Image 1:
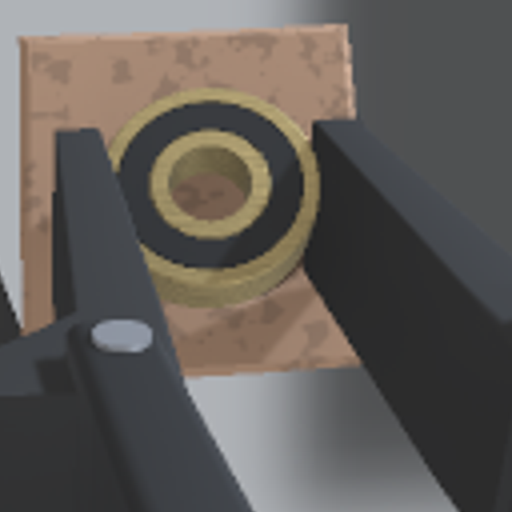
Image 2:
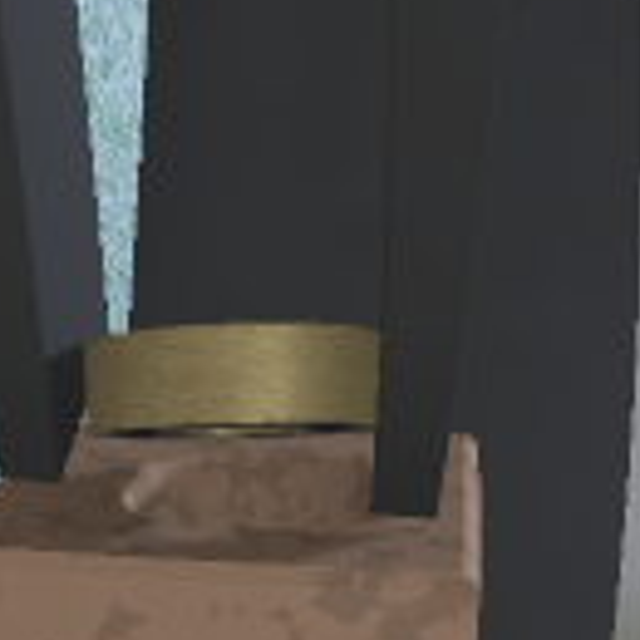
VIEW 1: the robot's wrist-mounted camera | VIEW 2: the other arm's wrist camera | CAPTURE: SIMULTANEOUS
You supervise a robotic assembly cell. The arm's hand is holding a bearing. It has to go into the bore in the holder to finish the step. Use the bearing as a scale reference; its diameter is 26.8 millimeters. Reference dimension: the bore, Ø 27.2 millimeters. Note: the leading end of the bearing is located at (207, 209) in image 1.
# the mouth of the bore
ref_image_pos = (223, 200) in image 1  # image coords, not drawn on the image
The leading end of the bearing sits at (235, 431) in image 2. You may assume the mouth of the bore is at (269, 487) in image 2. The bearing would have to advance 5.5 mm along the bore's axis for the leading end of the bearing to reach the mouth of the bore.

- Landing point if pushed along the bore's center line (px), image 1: (201, 215)

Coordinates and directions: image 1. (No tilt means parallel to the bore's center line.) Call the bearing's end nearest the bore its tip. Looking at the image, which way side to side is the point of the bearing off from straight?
Right

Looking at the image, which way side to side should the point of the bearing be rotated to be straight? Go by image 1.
Left

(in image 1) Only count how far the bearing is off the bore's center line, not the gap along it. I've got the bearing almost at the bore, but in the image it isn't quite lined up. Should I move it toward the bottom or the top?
top

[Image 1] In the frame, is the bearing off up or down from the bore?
down
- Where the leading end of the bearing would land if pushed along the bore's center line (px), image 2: (234, 491)
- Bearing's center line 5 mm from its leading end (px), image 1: (209, 193)

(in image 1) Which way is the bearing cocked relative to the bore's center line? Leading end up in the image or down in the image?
Down

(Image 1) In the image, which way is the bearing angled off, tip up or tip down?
Tip down
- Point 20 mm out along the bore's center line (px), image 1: (248, 176)
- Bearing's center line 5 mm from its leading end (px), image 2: (234, 375)

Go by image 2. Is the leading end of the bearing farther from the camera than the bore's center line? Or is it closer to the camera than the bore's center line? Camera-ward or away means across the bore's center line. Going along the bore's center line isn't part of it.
Closer

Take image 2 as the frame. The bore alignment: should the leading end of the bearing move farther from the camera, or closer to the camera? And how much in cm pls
Farther, 0.14 cm
